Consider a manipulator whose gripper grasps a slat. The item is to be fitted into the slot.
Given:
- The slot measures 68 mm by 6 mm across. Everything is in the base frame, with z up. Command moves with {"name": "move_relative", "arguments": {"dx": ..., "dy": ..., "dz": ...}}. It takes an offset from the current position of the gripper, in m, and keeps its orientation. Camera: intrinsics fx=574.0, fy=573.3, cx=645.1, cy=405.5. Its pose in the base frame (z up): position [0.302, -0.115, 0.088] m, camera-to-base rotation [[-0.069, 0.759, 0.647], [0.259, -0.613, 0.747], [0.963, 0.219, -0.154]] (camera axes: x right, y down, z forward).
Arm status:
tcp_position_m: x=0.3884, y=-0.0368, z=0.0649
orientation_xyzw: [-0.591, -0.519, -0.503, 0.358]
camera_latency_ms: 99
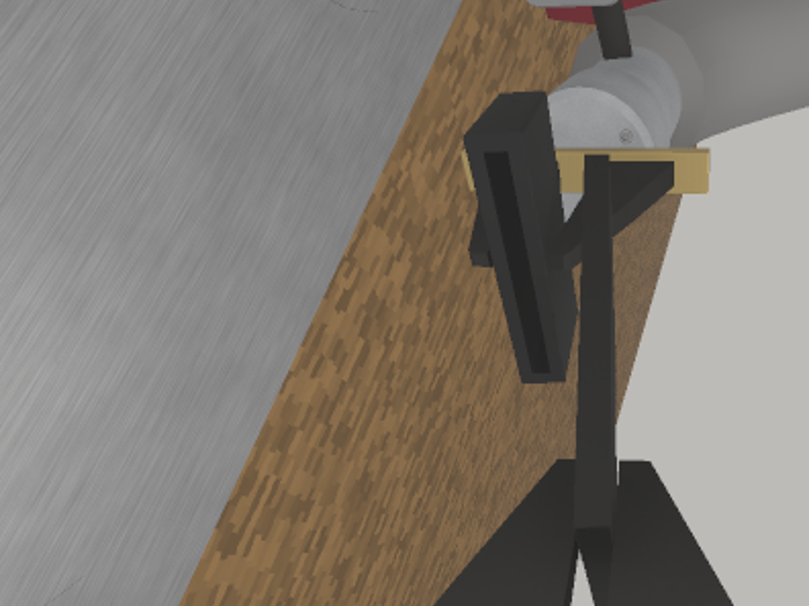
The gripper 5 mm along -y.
{"name": "move_relative", "arguments": {"dx": 0.0000, "dy": -0.0050, "dz": 0.0000}}
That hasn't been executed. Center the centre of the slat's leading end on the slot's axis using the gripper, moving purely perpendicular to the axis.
{"name": "move_relative", "arguments": {"dx": 0.0112, "dy": -0.0060, "dz": -0.0228}}
